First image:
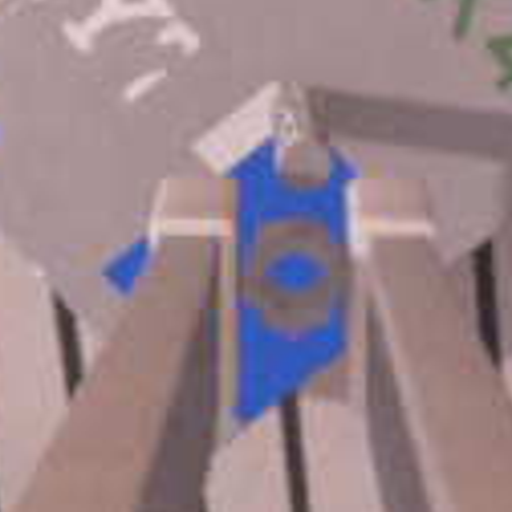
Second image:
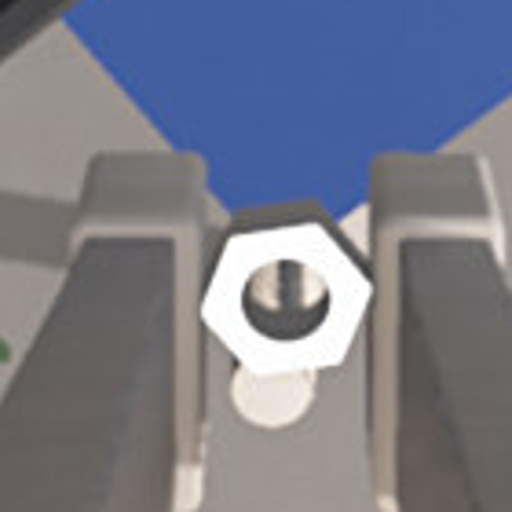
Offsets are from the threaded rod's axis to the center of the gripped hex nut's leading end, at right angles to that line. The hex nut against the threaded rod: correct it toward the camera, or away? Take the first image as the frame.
toward the camera
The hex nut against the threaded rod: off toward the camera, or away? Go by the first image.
away
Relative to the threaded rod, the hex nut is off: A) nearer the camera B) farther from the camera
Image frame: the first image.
B
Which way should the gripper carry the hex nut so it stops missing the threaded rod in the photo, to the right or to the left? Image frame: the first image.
It should carry it to the right.
